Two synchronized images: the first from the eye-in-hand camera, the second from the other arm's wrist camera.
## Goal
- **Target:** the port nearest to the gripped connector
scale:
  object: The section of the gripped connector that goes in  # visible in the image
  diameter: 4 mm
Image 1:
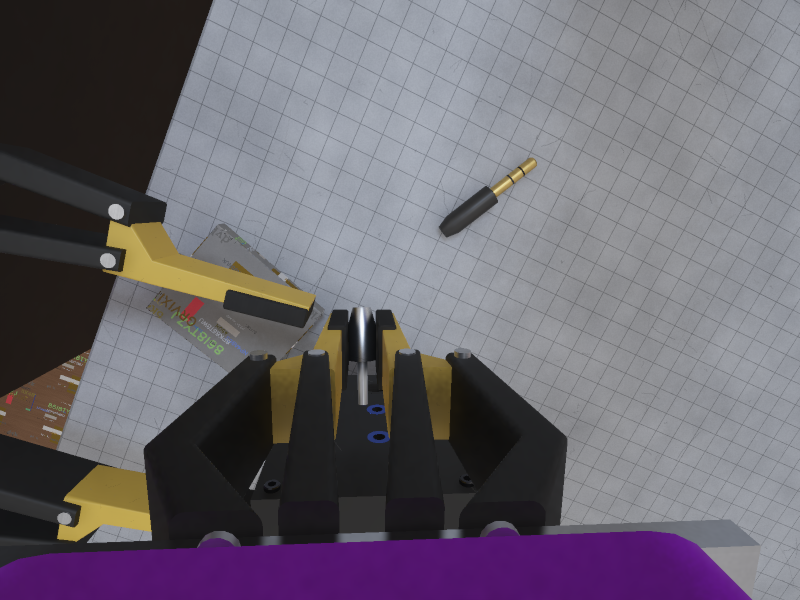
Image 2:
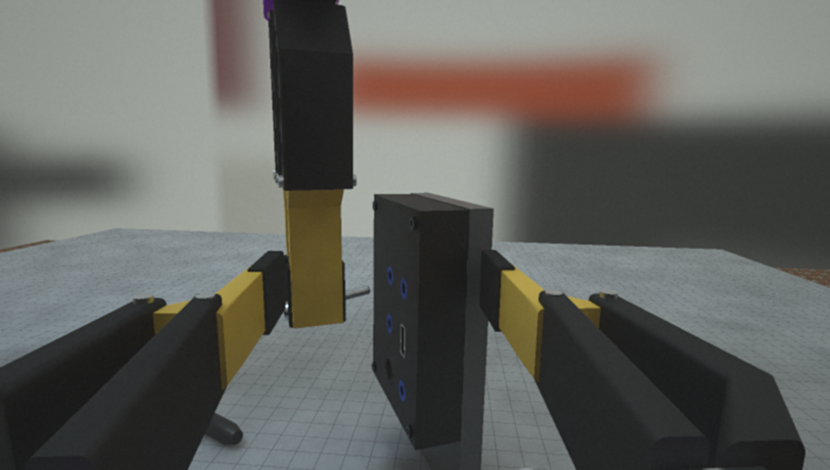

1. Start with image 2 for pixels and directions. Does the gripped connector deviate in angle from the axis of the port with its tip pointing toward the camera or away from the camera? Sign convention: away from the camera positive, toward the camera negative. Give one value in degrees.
-2.4

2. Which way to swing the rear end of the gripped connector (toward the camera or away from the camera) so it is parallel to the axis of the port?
Toward

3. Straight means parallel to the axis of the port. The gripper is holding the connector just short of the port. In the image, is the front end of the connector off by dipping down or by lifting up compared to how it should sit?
up

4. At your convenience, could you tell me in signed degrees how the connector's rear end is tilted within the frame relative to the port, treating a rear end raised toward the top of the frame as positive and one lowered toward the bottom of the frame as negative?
-10.9°

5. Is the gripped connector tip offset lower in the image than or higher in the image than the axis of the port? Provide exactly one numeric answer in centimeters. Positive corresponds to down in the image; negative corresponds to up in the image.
0.55

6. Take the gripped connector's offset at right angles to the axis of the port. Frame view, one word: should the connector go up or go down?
up

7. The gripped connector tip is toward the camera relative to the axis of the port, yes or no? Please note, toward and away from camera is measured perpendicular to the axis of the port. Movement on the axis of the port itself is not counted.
Yes

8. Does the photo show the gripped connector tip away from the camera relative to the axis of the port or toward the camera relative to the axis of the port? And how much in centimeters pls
Toward, 0.49 cm
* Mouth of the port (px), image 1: (379, 436)
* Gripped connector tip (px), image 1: (363, 405)
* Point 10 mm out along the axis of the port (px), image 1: (379, 413)
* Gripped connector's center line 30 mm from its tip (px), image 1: (361, 329)
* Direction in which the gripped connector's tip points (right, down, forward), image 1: [0.01, 1.00, 0.01]
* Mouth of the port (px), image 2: (390, 275)
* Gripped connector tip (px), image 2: (369, 289)
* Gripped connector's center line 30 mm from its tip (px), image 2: (303, 307)
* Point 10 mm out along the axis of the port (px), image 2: (369, 277)
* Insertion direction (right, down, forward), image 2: [0.95, -0.04, 0.32]
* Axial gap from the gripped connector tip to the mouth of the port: 1.16 cm
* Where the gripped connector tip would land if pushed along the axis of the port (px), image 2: (393, 287)
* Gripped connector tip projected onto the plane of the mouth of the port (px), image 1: (363, 432)
